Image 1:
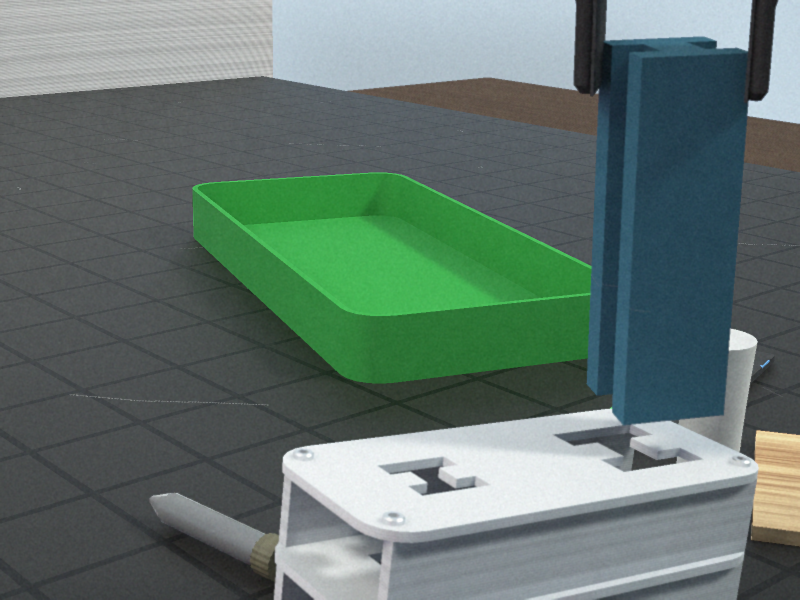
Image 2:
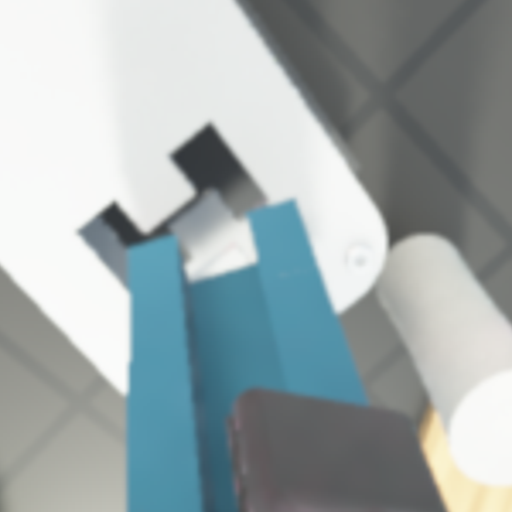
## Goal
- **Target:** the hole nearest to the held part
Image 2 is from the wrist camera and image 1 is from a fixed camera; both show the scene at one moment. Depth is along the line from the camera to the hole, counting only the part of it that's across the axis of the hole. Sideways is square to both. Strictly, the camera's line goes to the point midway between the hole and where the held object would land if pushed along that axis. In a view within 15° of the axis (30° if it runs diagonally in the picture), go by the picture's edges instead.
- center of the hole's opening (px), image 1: (627, 446)
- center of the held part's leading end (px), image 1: (653, 399)
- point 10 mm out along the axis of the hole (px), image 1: (633, 403)
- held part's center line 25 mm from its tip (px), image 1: (659, 292)
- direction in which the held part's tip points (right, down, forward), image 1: [0.01, 0.94, 0.33]
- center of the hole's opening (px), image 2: (191, 240)
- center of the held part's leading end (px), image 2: (233, 302)
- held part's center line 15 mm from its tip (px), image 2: (241, 346)
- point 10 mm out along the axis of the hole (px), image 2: (202, 271)
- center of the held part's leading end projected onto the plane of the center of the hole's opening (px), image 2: (220, 269)
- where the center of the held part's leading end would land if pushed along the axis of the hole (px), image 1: (646, 442)
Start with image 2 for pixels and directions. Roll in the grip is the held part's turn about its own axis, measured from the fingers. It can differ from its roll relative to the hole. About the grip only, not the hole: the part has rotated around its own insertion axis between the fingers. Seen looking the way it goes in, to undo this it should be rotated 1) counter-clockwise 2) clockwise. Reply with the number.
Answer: 2
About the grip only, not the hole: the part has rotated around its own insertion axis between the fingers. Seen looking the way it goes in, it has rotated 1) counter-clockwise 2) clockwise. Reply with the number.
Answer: 1
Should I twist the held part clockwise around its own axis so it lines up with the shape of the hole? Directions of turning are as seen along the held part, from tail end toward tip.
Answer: no
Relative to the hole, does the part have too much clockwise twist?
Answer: Yes.
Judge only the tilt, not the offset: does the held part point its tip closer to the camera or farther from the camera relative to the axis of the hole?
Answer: farther
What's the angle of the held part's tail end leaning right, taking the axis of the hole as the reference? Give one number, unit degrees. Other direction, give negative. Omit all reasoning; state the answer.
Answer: -4
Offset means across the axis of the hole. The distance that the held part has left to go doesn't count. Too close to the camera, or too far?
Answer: Too far.
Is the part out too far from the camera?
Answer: Yes
